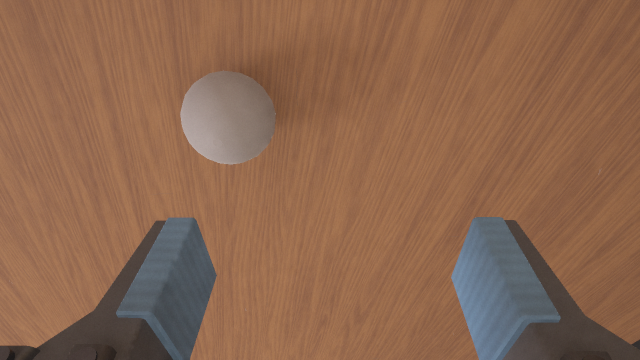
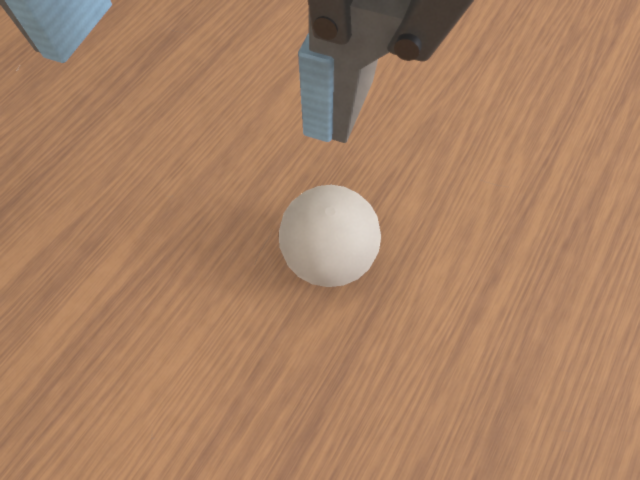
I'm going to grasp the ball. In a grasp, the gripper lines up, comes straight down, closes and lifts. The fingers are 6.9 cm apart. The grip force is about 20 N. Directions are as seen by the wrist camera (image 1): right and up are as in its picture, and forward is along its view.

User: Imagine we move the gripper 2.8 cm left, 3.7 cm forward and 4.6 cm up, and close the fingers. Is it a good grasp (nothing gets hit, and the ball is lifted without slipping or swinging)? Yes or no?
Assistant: Yes

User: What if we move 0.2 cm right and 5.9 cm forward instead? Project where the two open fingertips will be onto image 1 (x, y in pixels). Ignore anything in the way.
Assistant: (257, 221) and (409, 221)

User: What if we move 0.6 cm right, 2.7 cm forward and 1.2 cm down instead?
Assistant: (251, 267) and (445, 268)

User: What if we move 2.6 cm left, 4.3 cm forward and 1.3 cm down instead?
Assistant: (179, 258) and (348, 258)

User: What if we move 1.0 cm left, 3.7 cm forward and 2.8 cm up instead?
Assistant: (214, 158) and (391, 156)

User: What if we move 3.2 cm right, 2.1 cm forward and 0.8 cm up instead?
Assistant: (322, 213) and (529, 213)

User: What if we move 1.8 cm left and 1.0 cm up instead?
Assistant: (143, 213) and (394, 213)

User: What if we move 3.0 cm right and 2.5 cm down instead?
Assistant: (317, 338) and (573, 341)
